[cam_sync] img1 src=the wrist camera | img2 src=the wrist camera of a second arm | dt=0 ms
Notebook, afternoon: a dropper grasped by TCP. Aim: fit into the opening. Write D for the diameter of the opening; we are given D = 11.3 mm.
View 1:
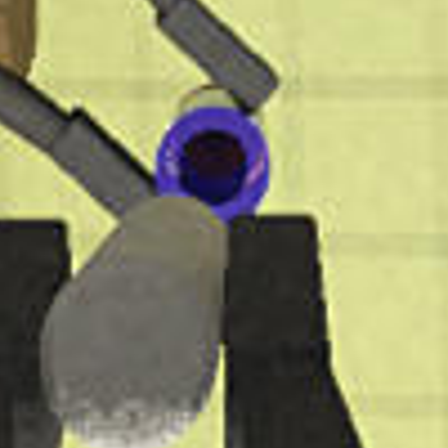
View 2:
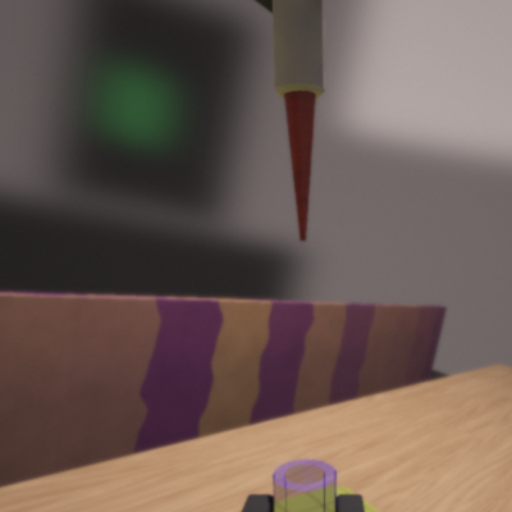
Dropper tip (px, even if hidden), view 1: [190, 221]
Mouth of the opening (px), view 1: [212, 167]
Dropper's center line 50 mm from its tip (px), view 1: [160, 285]
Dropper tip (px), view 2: [303, 241]
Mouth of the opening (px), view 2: [304, 473]
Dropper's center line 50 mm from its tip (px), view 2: [298, 36]
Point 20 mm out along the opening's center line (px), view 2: [304, 405]
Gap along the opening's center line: 65.3 mm
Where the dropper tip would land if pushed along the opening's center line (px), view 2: [304, 477]
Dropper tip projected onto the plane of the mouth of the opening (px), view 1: [203, 158]
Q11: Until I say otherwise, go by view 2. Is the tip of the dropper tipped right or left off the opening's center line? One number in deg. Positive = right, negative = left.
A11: +1
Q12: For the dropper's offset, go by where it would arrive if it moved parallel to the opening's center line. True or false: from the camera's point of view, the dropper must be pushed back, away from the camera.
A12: True
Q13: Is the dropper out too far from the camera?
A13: No
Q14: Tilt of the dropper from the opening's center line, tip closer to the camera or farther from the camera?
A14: Farther
